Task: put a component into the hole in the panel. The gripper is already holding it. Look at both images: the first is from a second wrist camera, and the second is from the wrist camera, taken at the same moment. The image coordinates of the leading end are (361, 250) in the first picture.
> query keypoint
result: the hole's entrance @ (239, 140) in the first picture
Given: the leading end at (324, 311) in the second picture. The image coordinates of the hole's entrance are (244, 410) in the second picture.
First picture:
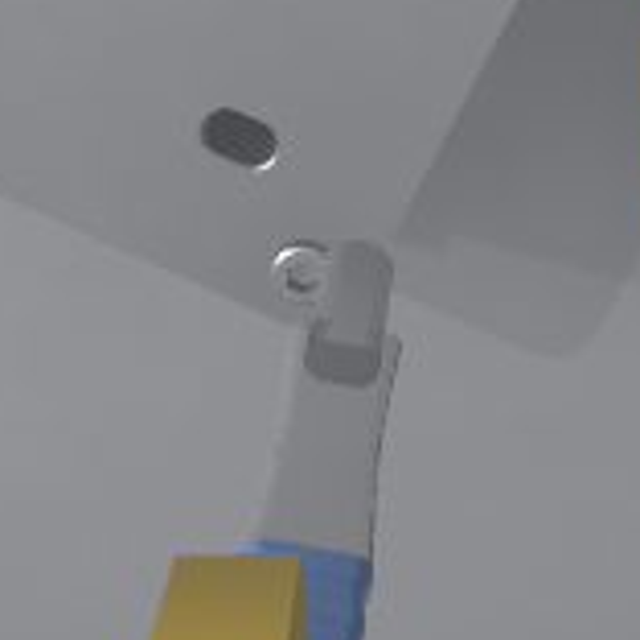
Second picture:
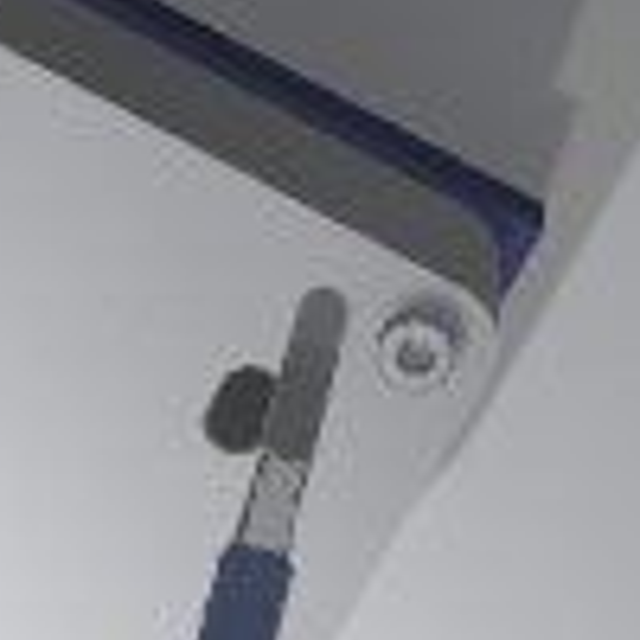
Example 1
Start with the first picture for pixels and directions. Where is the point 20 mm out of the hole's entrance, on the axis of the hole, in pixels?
(211, 251)
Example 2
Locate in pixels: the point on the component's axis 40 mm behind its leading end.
(317, 510)
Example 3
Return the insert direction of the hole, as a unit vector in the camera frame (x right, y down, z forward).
[0.01, -0.27, 0.96]
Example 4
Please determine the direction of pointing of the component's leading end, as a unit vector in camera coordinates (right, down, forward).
[0.03, -0.23, 0.97]
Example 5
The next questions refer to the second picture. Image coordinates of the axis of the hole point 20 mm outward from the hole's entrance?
(224, 520)
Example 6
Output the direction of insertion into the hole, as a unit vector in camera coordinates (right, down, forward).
[0.09, -0.24, 0.97]
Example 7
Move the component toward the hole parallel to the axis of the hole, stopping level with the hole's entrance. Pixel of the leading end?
(329, 269)
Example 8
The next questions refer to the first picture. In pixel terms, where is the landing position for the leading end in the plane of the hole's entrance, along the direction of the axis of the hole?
(367, 202)
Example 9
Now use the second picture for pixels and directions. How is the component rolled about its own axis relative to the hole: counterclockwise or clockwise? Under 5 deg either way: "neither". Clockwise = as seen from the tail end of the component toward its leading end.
Counterclockwise
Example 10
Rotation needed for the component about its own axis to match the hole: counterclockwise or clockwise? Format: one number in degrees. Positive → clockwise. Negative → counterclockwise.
16
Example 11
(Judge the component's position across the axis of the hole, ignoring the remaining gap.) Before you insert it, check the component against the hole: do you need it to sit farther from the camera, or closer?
Farther
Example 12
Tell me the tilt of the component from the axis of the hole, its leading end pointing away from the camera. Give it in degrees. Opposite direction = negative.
-1
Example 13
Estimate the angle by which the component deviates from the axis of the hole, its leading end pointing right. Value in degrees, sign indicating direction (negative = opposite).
3
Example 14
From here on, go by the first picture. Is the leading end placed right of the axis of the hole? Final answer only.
Yes
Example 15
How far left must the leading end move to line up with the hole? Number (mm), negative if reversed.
11.7
